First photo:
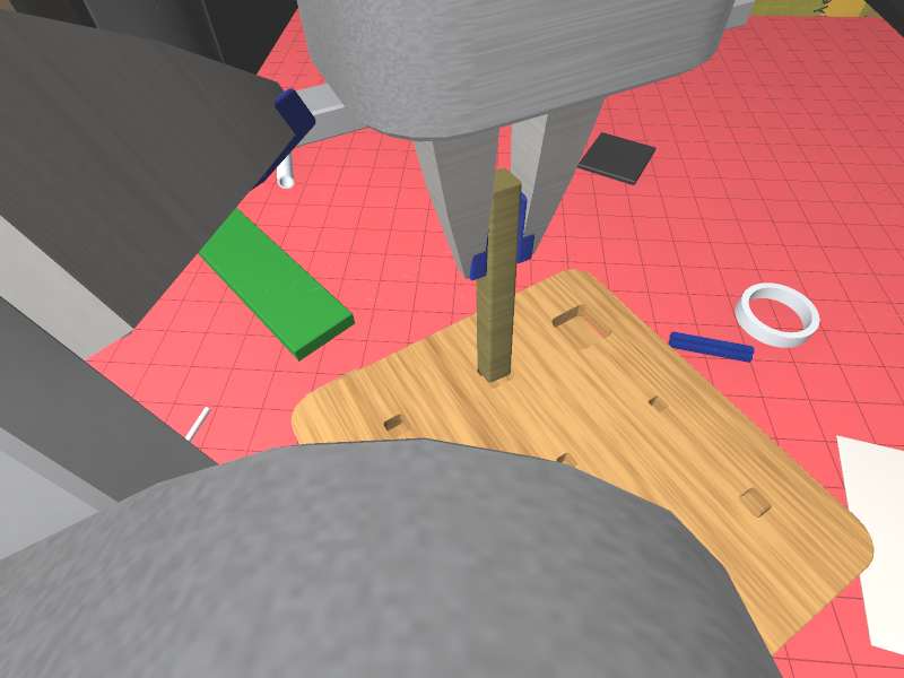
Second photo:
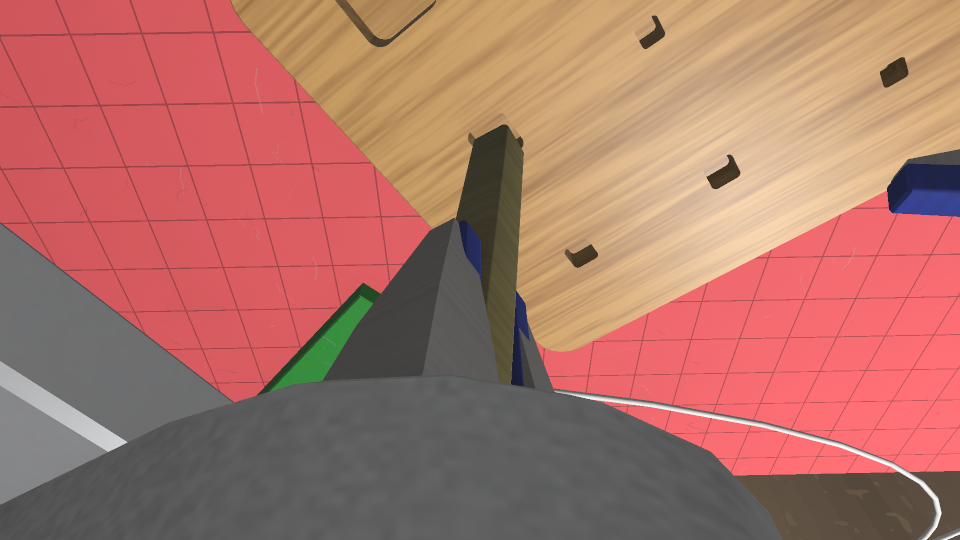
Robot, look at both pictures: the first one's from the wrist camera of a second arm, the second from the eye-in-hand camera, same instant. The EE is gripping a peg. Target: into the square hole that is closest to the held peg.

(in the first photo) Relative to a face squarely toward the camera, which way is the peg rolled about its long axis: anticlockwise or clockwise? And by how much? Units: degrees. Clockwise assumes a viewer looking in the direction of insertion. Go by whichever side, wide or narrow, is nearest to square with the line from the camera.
Anticlockwise, 30°
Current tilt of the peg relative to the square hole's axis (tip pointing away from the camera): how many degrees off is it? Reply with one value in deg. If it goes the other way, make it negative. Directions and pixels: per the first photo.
-6
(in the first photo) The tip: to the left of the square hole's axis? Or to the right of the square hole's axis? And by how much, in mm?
Left, 0.8 mm
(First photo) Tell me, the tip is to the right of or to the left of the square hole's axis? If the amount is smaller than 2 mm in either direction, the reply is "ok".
ok
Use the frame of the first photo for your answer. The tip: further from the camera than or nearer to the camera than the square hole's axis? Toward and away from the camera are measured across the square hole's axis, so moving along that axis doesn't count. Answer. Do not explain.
Nearer
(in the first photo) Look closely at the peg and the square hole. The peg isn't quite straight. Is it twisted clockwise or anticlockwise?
clockwise
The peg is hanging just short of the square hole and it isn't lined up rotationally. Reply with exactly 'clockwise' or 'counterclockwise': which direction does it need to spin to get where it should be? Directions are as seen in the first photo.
counterclockwise
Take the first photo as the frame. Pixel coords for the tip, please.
(493, 369)
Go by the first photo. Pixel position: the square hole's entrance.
(495, 372)
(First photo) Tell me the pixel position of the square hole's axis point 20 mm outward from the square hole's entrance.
(498, 342)
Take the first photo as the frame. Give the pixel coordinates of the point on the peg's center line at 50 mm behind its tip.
(495, 267)
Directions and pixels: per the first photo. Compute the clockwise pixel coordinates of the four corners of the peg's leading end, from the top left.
(476, 365), (498, 356), (511, 373), (488, 383)
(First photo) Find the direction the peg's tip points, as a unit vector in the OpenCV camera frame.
[0.05, 0.68, 0.73]
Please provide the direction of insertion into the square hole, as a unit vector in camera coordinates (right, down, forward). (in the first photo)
[0.01, 0.60, 0.80]
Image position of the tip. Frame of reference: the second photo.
(498, 148)
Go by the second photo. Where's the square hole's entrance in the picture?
(495, 140)
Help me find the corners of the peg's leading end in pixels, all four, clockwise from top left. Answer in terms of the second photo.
(471, 141), (506, 122), (525, 155), (491, 172)
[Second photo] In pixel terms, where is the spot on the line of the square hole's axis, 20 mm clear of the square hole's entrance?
(499, 174)
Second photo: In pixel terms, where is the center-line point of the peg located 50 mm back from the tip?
(481, 267)
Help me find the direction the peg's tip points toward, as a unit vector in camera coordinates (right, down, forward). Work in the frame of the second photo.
[0.09, -0.61, 0.79]
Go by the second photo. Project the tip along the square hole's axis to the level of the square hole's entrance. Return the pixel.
(498, 143)
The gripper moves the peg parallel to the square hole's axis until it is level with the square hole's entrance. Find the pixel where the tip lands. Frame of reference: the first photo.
(493, 374)
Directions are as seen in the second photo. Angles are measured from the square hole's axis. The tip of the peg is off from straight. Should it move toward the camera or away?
away
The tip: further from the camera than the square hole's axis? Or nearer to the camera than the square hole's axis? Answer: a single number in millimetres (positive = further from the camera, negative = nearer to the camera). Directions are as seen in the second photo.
0.9
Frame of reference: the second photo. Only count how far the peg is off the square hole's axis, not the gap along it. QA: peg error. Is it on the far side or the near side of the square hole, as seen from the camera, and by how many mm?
Far side, 0.9 mm
